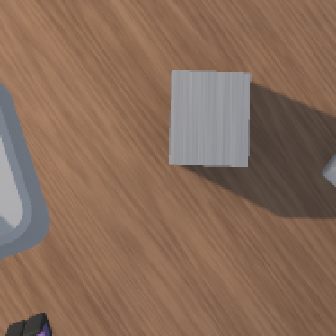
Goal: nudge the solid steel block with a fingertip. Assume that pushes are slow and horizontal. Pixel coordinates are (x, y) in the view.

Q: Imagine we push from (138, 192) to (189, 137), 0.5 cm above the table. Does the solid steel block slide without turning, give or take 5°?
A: Yes
